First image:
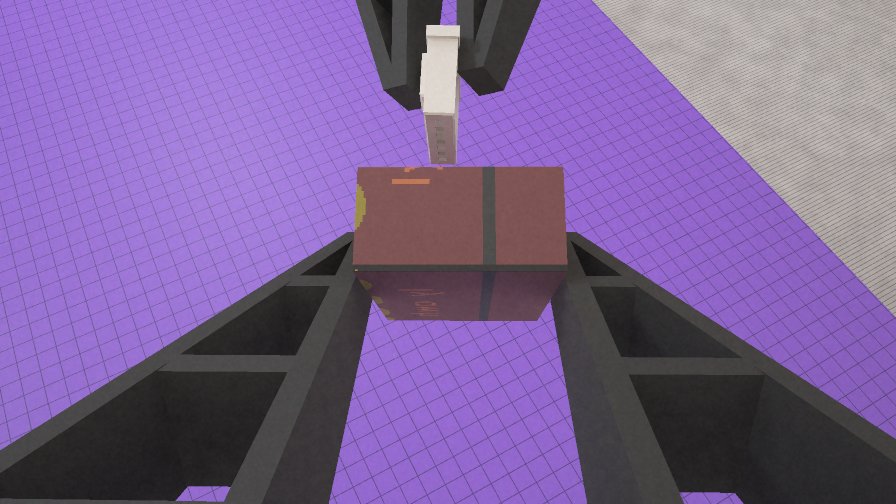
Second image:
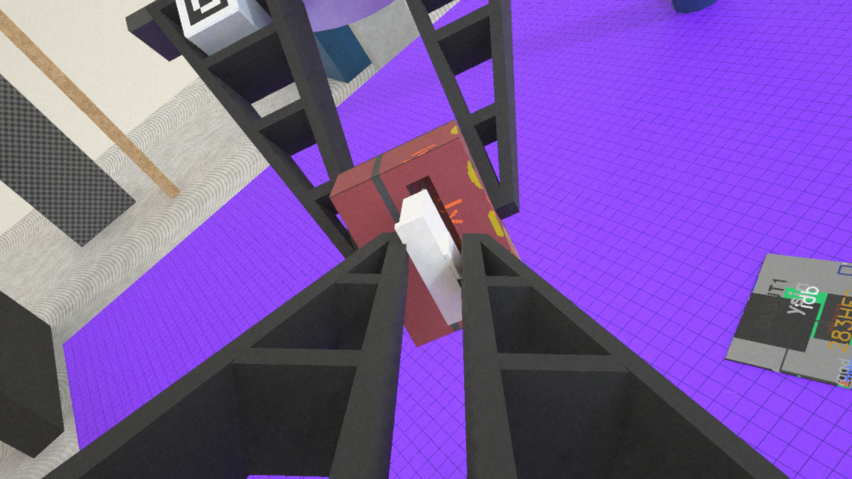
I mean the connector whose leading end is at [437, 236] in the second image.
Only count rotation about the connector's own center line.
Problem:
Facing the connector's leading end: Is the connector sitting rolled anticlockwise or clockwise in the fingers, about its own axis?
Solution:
clockwise
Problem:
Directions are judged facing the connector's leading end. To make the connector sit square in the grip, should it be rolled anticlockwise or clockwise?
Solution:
anticlockwise
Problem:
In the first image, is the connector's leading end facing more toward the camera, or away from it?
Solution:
toward
